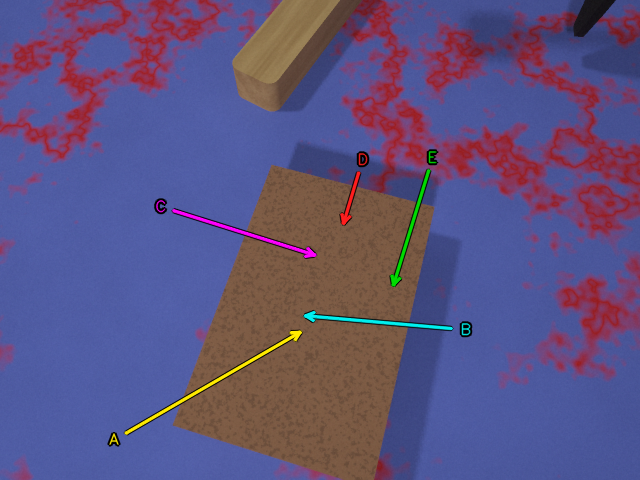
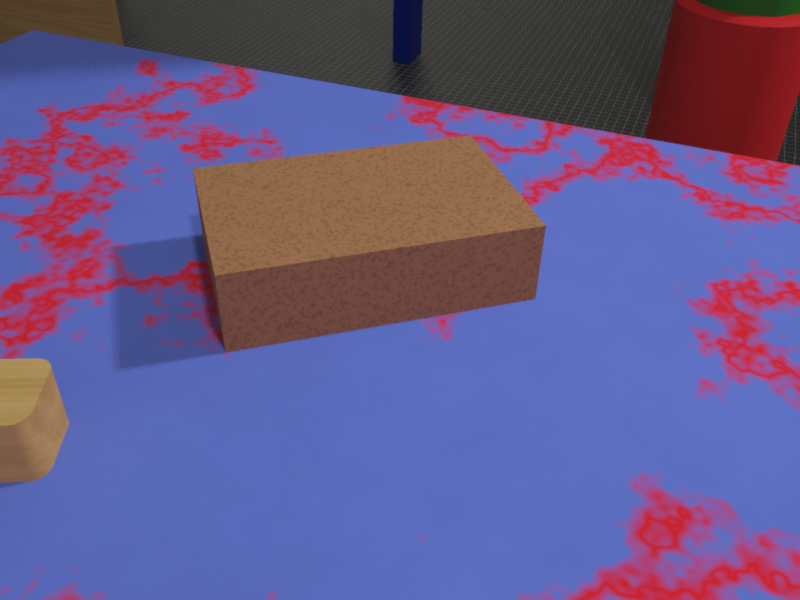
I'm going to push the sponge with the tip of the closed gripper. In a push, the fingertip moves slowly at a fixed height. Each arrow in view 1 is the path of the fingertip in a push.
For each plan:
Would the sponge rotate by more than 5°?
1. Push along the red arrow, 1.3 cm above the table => No.
